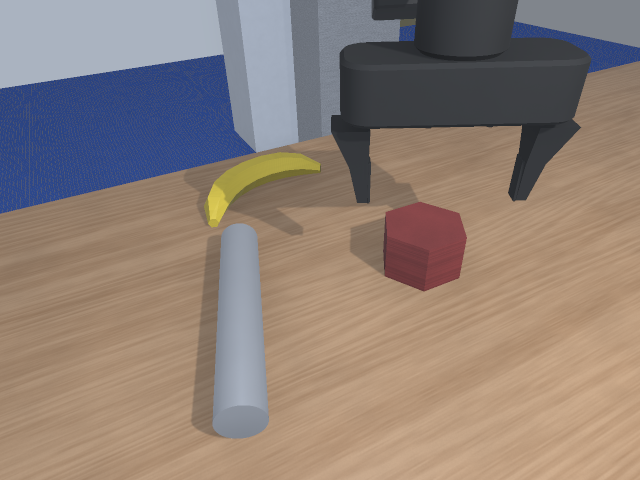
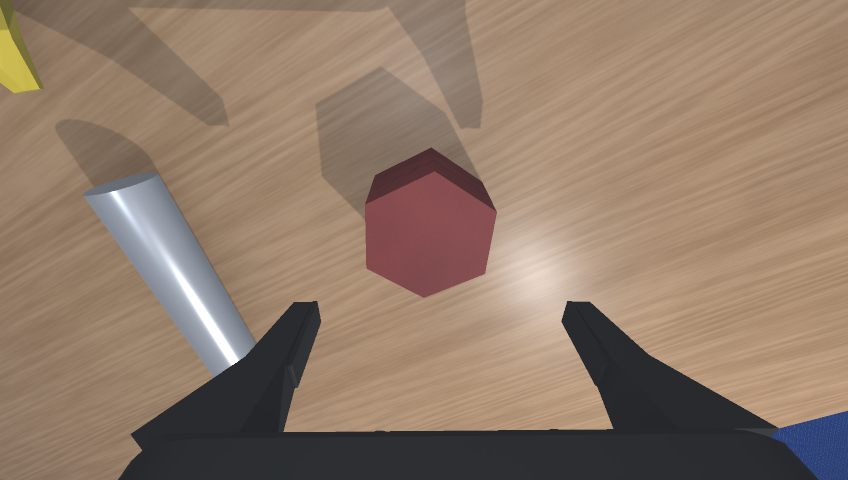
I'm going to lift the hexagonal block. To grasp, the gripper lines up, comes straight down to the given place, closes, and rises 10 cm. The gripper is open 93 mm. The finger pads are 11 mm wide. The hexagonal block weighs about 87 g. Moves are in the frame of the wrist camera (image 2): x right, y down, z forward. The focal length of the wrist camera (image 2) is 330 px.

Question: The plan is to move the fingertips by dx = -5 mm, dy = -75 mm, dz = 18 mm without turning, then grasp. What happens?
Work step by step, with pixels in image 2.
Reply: Open fingertips: [319, 127] and [534, 130]
Their height above the table: 14 mm
Way in: clear.
Between the pads: nothing. They close 6 mm to the side of it.
Answer: The fingers miss it, and close on air.
